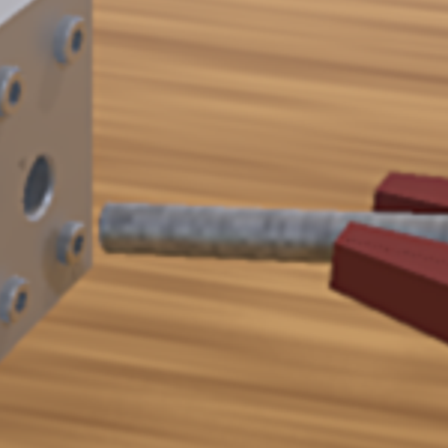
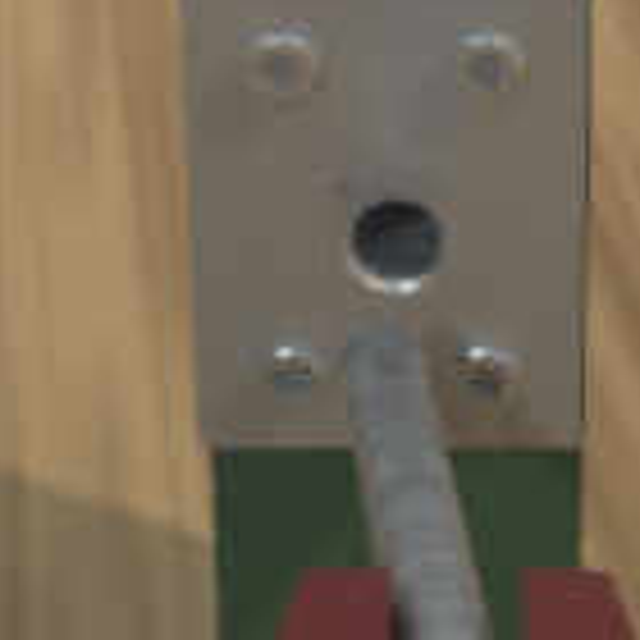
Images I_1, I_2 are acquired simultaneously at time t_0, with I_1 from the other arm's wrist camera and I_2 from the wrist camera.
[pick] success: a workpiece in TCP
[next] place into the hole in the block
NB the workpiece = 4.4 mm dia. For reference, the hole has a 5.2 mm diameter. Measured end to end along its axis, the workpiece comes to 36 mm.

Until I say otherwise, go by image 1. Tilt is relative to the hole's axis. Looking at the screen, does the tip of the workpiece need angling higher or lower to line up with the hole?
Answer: Higher
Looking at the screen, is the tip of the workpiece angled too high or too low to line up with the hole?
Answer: Too low
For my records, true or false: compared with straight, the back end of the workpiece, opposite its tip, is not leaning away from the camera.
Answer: False
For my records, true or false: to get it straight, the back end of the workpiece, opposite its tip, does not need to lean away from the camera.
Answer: True
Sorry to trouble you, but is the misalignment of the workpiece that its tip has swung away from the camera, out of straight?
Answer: No
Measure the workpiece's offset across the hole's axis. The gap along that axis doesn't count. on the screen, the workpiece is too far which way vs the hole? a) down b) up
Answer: a
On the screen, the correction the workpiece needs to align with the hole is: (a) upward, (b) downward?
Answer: (a) upward
